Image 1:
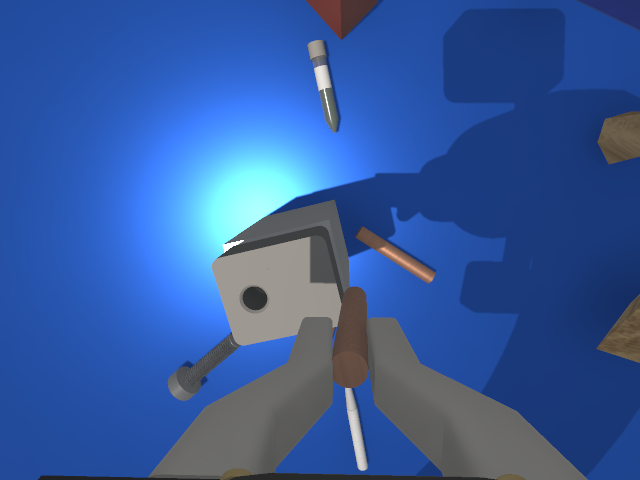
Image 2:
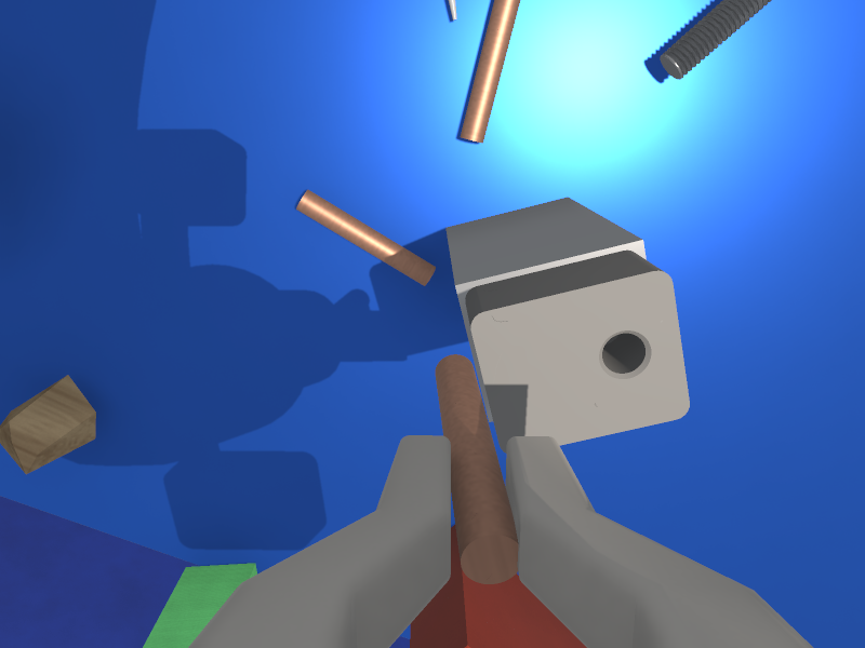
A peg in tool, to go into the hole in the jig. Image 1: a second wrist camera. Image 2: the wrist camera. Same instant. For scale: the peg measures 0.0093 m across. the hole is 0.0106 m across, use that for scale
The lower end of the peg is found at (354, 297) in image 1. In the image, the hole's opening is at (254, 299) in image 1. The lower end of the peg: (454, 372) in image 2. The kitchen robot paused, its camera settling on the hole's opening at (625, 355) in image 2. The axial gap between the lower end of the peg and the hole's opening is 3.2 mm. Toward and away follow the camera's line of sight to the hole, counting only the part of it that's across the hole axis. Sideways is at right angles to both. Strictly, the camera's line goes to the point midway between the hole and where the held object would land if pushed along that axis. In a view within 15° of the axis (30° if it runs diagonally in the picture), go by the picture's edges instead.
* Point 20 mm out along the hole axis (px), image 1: (241, 319)
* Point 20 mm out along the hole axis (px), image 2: (654, 390)
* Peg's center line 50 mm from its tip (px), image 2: (482, 512)
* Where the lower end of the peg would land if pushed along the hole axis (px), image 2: (454, 366)
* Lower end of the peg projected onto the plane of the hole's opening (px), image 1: (354, 294)
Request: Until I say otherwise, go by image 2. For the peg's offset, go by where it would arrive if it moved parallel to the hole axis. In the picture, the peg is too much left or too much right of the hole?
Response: Too much left
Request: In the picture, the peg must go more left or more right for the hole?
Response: More right
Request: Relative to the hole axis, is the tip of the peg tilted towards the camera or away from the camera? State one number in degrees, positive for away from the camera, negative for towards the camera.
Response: -4.9
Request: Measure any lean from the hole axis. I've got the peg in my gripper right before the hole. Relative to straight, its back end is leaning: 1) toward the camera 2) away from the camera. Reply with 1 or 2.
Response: 2
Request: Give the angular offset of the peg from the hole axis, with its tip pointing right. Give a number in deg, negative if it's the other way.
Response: -0.9
